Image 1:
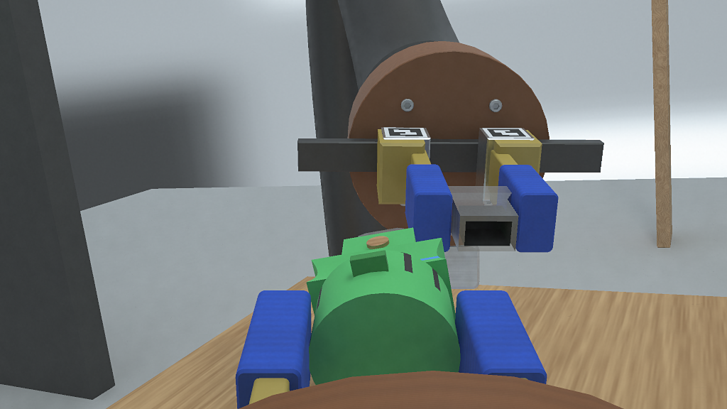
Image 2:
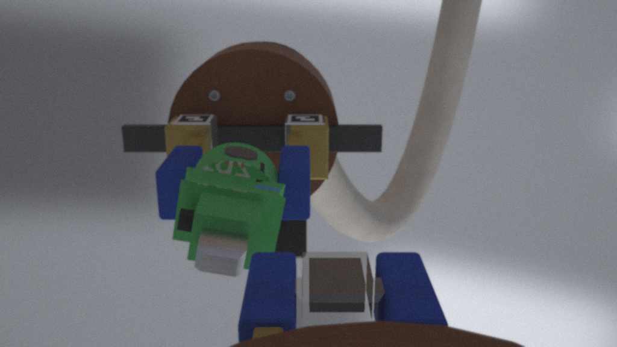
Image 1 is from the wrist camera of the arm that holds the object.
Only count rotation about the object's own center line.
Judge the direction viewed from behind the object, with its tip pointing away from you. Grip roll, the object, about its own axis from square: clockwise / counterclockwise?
counterclockwise
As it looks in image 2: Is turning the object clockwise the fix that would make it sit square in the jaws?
no
